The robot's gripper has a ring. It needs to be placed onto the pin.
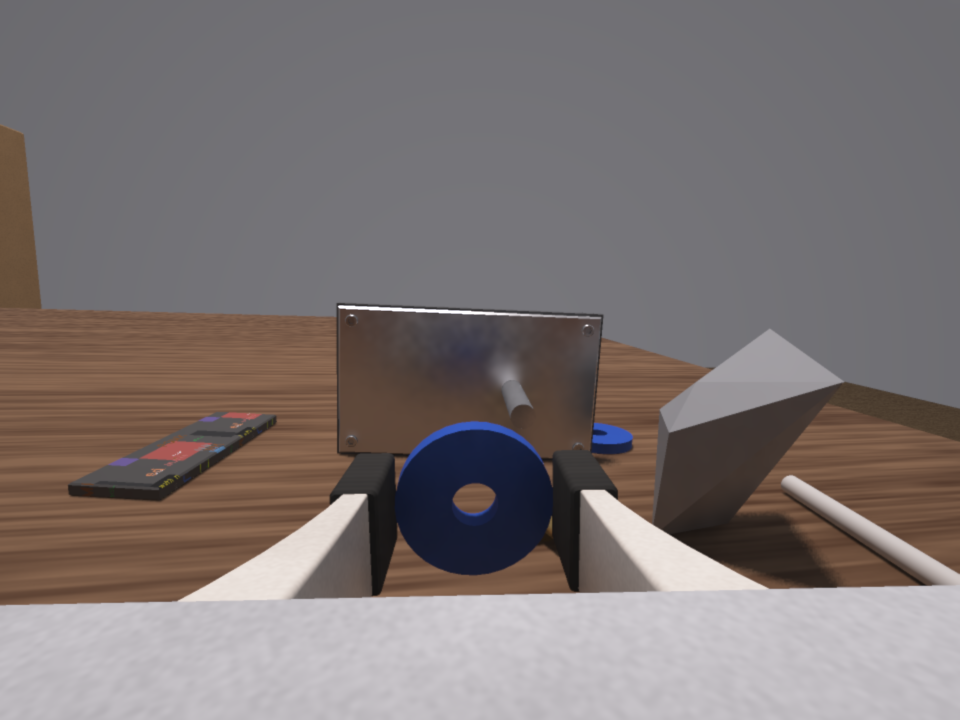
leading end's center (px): (473, 493)
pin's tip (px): (523, 416)
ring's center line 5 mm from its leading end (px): (474, 504)
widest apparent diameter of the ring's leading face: 152 px
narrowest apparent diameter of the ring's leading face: 139 px
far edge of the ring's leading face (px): (490, 558)
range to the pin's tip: 16.7 cm
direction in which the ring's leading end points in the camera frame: [-0.06, -0.21, 0.98]
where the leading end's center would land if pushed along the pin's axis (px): (469, 416)
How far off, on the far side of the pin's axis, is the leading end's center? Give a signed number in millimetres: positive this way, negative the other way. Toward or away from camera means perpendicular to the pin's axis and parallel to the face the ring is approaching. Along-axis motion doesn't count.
-4.3
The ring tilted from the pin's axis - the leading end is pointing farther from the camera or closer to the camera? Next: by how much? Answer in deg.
3° closer
